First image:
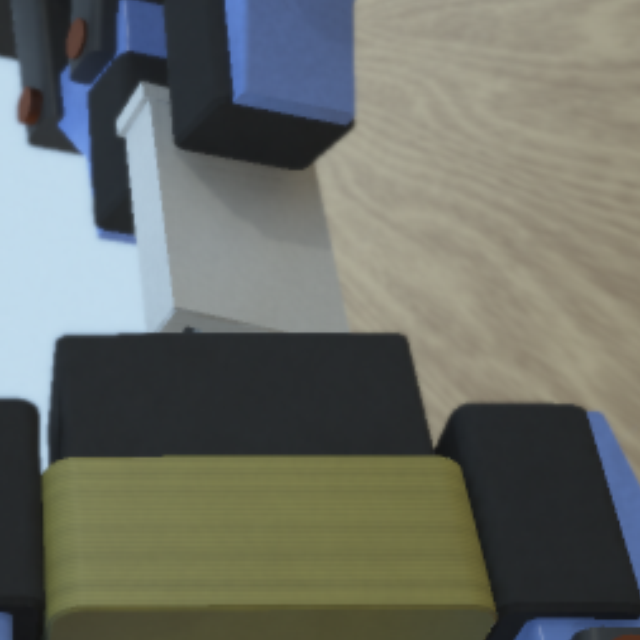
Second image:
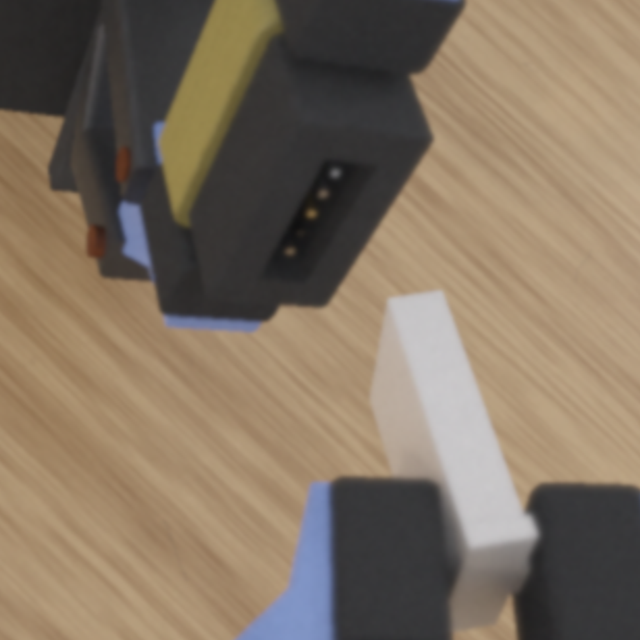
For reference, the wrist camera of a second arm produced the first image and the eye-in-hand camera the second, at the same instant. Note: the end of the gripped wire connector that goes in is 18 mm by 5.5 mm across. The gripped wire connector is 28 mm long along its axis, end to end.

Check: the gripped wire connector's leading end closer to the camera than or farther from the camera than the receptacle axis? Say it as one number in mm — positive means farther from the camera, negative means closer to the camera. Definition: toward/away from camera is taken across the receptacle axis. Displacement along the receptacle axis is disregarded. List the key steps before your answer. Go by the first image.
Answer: The first image: tip at (250, 346), receptacle at (219, 384)
The second image: tip at (403, 345), receptacle at (315, 224)
Let g be the gap along the axis, d the offset away from the first image's camera, and s the offset to the right in the first image
s ≈ 3.0 mm
In the first image it looks 3.1 mm out along the axis: 0.83 g - 0.56 d + 0.01 s = 3.1
In the second image it looks 14.6 mm out along the axis: 0.78 g + 0.46 d + 0.42 s = 14.6
Solving: g = 10.9 mm, d = 10.6 mm
Answer: 10.6
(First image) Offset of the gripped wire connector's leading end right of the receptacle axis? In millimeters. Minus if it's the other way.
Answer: 3.0
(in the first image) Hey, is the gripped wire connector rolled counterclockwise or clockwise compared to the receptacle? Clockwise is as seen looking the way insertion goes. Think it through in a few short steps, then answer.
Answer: Across its tip, its midline runs from (160, 326) to (337, 365)
Matched to the receptacle, that would run from (150, 346) to (349, 346)
So it's rolled about 20° counterclockwise
Answer: counterclockwise
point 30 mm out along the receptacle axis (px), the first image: (182, 117)
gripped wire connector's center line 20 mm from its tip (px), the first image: (224, 181)
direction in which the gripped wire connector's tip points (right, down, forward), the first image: [0.00, 0.78, -0.63]
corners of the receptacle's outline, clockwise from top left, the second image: (325, 159), (377, 165), (306, 283), (257, 279)
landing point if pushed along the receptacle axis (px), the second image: (376, 265)
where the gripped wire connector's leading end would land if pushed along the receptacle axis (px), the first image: (266, 449)
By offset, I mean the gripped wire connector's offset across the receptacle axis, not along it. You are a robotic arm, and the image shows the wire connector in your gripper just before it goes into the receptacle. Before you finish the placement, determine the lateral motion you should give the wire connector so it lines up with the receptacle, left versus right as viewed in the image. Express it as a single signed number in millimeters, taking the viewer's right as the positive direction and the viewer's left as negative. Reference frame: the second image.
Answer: -4.8 mm
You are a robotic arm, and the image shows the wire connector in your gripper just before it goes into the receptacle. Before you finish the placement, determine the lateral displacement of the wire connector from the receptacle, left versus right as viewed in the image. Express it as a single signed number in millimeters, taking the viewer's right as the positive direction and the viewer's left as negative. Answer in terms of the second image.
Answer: +4.8 mm
